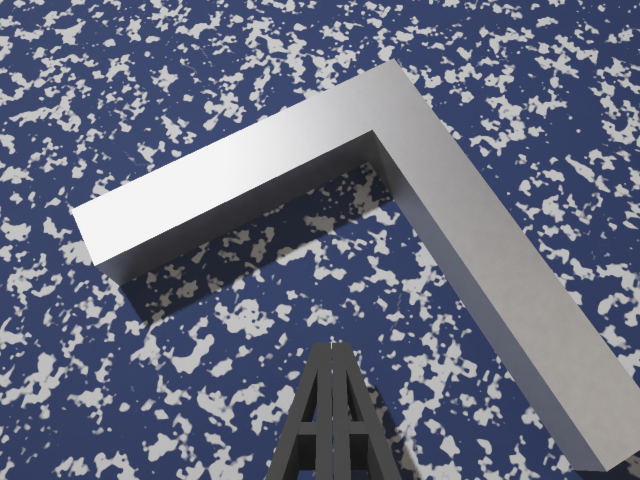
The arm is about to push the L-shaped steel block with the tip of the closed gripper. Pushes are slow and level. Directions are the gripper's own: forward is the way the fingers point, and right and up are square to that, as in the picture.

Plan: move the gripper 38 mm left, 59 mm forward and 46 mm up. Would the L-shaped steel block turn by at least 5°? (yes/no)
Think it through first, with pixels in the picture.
The push goes from (331, 354) to (194, 86).
In the picture, it goes mostly up.
The center of mass is at (372, 220).
The push's line passes left of the center of mass.
Pushing up, left of the center of mass, turns it clockwise.
Answer: yes
